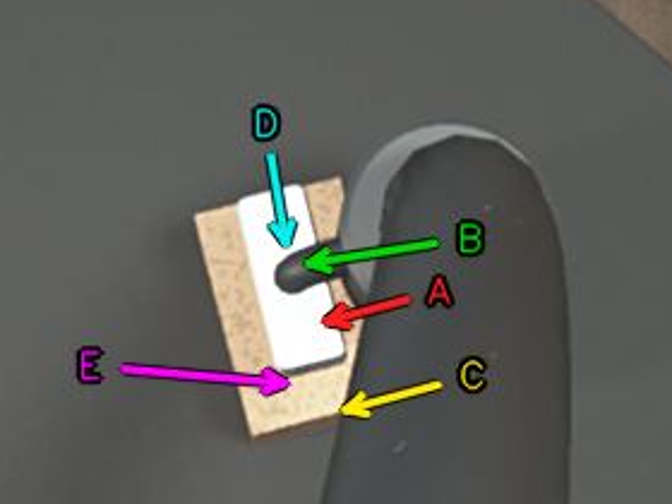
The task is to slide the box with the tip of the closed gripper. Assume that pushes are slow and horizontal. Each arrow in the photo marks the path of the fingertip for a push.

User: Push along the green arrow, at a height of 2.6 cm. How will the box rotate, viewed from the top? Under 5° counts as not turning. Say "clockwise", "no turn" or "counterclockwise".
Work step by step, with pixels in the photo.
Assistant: The push goes from [435, 243] to [309, 263].
In the photo, it goes mostly left.
The center of mass is at [295, 318]. Projected to the push's height, it's at [294, 322].
The push's line passes above the center of mass.
Pushing left, above the center of mass, turns it counterclockwise.
Answer: counterclockwise
